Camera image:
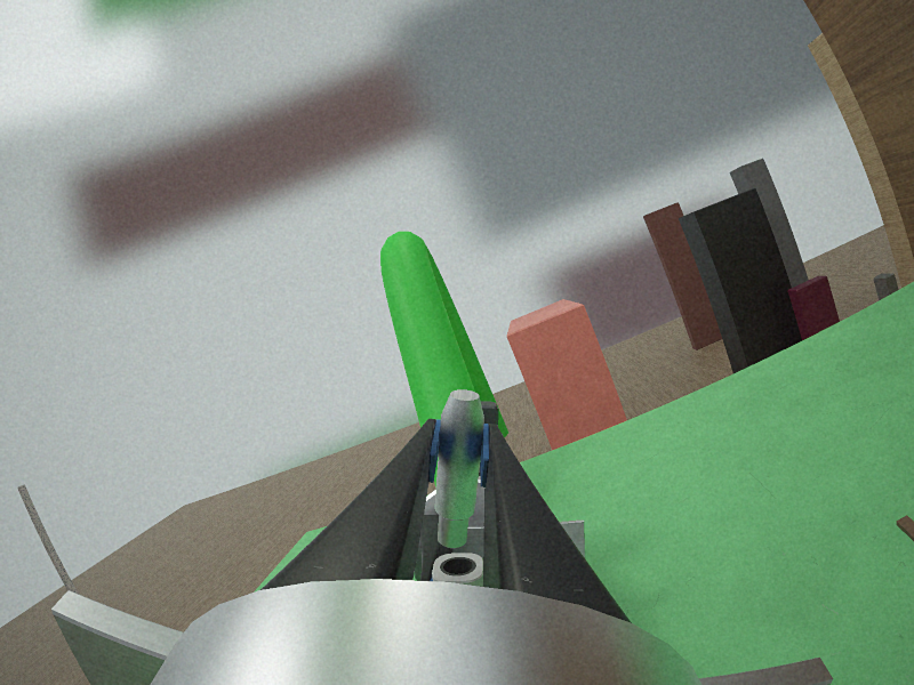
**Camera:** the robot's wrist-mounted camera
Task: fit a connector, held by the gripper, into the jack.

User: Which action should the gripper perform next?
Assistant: Swing the connector's back end 7 degrees to the left and 9 degrees away from the viewer, pivoting on its tip. Move the connector 1.5 mm to the right and 1.2 mm away from the viewer. Then push it straight in.
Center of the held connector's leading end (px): (451, 542)
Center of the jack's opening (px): (458, 566)
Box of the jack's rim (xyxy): [443, 558, 472, 574]
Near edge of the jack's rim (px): (458, 574)
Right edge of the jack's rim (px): (472, 565)
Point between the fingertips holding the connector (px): (461, 434)
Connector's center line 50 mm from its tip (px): (463, 405)
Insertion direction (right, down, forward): [0.06, 0.99, 0.13]
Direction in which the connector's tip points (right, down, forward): [-0.07, 0.96, 0.27]
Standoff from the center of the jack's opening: 10.6 mm
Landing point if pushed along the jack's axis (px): (453, 568)
